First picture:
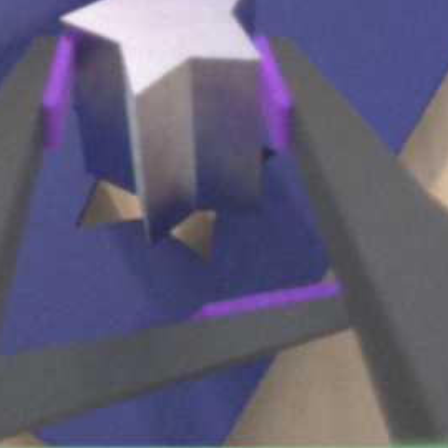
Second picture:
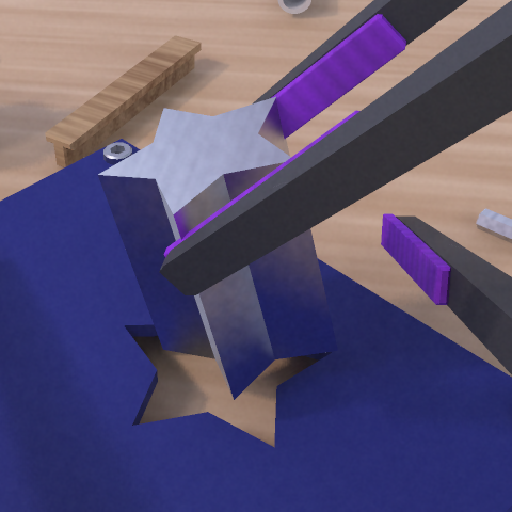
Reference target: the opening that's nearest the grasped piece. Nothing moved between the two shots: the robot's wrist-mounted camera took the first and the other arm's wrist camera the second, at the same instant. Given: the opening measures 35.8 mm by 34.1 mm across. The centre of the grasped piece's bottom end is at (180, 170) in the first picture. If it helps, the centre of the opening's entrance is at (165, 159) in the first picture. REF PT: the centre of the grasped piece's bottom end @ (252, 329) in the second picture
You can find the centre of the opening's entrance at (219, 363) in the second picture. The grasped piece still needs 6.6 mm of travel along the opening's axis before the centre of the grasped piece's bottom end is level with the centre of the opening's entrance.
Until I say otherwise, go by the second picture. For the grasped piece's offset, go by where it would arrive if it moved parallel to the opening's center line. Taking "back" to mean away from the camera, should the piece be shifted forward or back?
forward

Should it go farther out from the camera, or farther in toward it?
Farther in toward the camera, 1.5 mm.
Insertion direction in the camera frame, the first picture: [0.05, 0.50, 0.86]
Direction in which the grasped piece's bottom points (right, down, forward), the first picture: [0.06, 0.68, 0.73]

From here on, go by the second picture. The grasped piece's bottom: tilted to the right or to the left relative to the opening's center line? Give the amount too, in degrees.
Right, 12.6°
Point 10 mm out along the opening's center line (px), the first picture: (163, 132)
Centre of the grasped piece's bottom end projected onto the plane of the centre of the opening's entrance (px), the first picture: (181, 187)

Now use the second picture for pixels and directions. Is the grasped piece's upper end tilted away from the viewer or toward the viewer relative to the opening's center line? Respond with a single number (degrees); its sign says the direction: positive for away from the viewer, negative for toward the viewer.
1.7

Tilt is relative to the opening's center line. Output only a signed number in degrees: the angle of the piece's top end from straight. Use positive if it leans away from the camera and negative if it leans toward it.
1.7

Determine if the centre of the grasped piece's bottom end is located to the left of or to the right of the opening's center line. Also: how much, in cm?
Right, 0.54 cm

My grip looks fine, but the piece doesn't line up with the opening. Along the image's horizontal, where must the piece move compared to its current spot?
To the left of it.
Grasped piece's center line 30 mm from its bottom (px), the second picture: (209, 179)
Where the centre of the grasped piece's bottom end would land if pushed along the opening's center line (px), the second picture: (252, 357)
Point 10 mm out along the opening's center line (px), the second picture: (218, 320)

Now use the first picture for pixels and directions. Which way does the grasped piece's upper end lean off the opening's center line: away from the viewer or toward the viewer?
Away

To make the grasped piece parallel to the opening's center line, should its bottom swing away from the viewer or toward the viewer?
Away
